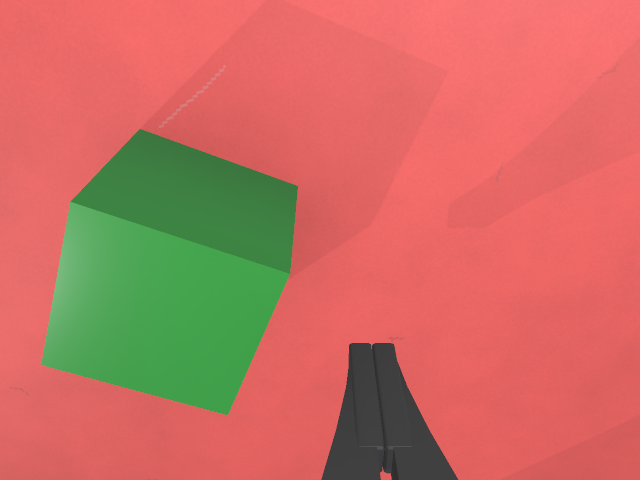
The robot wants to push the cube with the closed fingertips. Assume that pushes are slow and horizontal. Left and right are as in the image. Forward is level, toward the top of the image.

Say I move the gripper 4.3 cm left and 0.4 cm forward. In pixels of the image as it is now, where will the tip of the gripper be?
(210, 344)

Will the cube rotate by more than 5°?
Yes

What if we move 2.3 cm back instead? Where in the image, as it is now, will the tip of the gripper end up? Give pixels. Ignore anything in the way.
(367, 415)

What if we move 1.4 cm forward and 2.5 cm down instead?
(366, 262)

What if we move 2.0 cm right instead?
(445, 354)

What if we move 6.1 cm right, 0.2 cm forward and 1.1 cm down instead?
(580, 321)
